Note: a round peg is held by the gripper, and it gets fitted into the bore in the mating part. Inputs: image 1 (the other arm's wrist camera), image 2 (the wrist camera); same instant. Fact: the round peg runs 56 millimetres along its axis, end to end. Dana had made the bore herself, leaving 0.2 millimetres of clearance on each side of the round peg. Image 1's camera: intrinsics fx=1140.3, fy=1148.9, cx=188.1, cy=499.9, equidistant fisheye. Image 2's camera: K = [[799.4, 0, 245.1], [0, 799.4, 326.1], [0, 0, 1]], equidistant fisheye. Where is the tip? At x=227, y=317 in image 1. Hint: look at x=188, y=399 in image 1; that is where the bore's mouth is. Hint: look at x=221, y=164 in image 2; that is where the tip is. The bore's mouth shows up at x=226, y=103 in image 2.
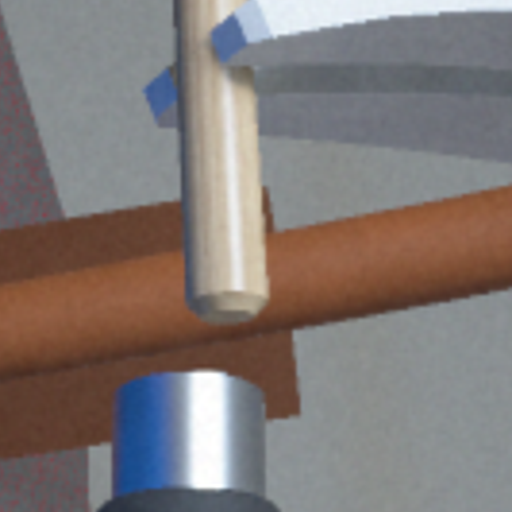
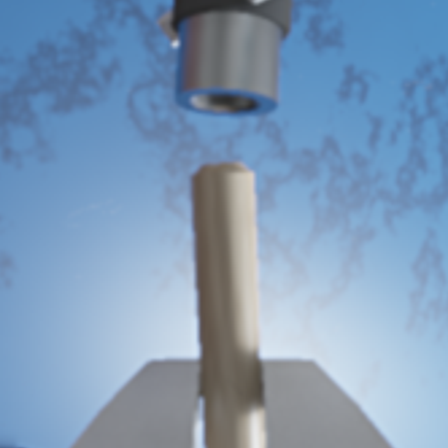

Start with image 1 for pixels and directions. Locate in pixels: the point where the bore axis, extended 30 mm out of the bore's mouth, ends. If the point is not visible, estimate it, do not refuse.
x=188, y=170
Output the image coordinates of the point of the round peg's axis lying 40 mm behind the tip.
x=212, y=23
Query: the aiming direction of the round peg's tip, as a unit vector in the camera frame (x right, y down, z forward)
[0.04, 0.99, -0.11]
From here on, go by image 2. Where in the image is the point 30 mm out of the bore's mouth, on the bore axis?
x=215, y=284
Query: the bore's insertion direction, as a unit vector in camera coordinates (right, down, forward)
[0.05, -1.00, 0.00]
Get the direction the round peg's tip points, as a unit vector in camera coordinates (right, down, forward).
[-0.04, -0.99, -0.12]
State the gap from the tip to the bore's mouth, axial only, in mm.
11.5 mm
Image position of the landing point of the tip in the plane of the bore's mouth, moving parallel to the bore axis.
x=225, y=93
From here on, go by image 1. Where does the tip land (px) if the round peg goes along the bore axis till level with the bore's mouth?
x=228, y=408
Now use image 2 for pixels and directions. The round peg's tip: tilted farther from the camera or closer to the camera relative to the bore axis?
closer
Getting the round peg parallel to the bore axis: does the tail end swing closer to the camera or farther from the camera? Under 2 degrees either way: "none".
closer
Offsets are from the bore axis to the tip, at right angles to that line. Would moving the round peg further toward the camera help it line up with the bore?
No
